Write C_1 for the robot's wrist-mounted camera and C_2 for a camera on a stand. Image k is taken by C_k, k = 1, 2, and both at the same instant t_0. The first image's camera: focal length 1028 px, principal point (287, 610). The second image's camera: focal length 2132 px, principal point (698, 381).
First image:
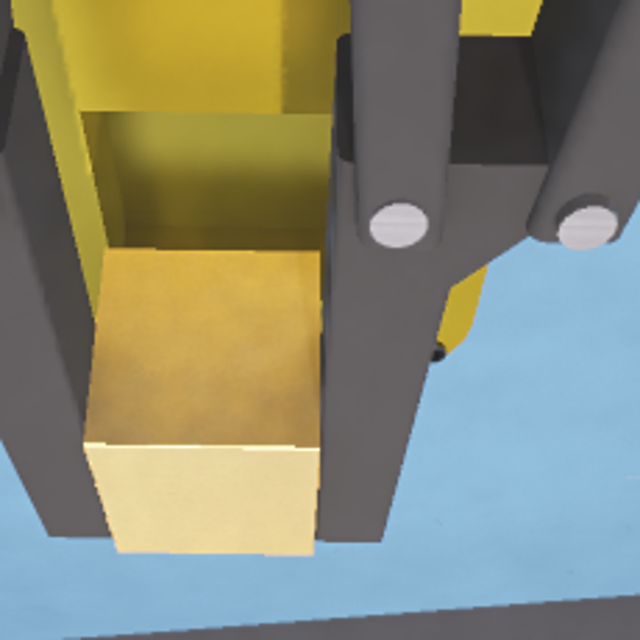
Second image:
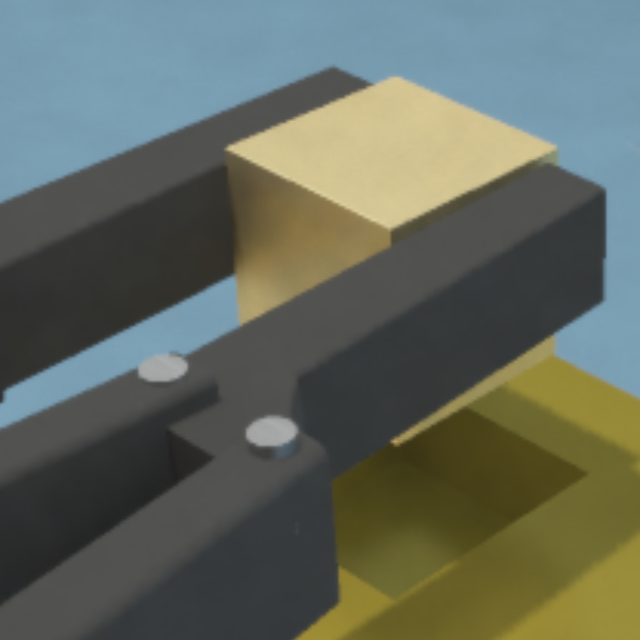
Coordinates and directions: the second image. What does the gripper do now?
It's lined up and straight, so slide it straight in.
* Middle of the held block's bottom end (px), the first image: (218, 320)
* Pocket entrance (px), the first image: (223, 215)
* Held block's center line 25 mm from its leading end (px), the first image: (210, 484)
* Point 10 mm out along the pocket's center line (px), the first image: (220, 272)
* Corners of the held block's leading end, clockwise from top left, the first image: (104, 247), (320, 251), (314, 381), (132, 379)
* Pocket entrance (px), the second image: (396, 476)
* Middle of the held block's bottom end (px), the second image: (399, 356)
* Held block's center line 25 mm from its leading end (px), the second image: (394, 170)
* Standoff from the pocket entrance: 17.2 mm
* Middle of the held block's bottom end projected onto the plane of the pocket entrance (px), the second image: (403, 473)
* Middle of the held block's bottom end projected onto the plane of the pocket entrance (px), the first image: (223, 221)
